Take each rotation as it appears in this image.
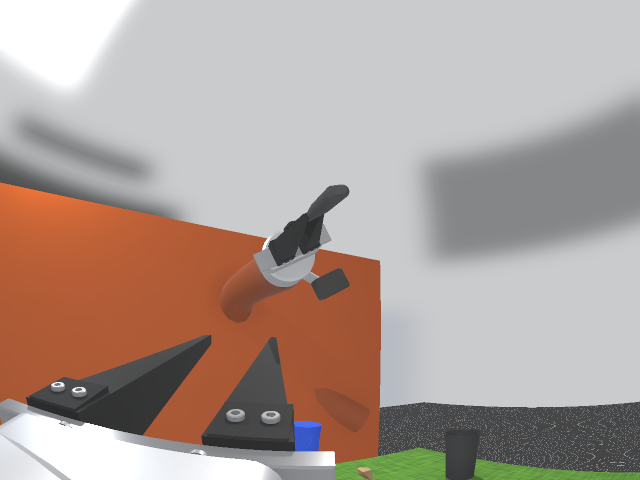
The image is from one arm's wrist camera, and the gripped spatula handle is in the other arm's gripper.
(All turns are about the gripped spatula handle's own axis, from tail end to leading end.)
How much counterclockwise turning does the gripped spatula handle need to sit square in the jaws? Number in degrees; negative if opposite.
+13.8

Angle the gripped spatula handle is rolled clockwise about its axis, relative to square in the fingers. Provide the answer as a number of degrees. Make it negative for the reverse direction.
+13.8
